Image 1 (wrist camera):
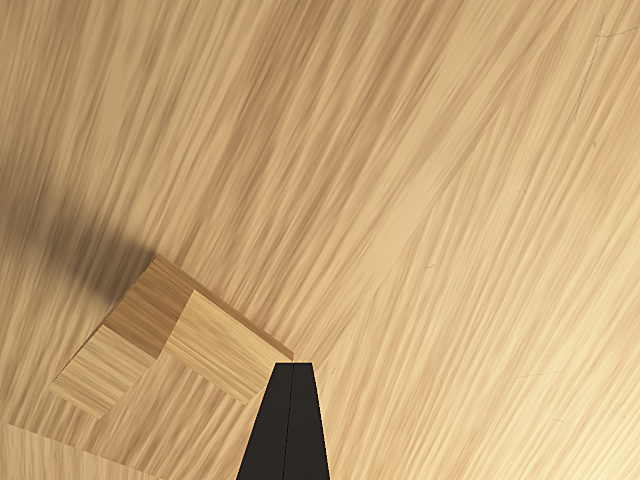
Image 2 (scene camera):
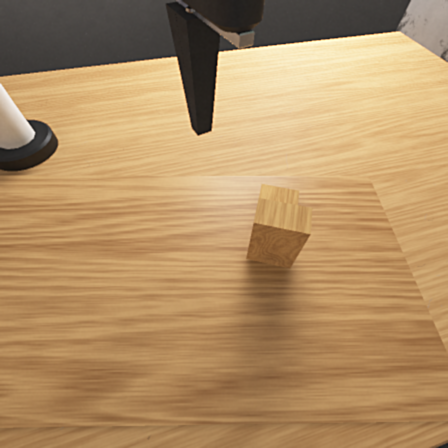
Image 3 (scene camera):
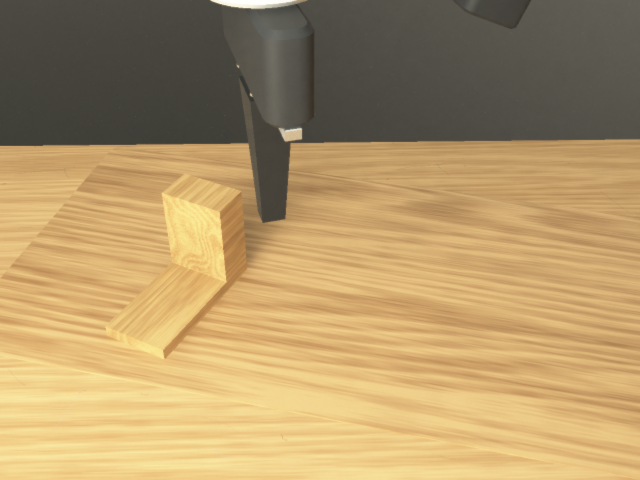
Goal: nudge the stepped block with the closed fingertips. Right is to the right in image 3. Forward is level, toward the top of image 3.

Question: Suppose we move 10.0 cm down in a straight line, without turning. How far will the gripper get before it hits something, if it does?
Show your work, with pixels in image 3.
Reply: Path of the gripper's tip: [271, 216] to [276, 335]
Height above the table: 11.0 cm to 1.1 cm
Nothing is in the way.
Answer: All the way
